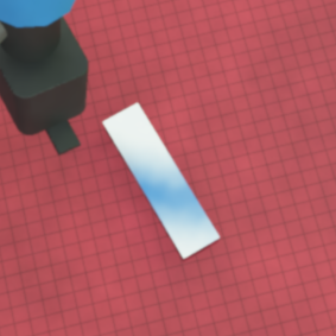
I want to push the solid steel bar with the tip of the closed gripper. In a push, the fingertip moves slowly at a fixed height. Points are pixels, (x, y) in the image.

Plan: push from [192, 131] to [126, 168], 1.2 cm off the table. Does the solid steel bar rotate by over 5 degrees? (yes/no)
yes
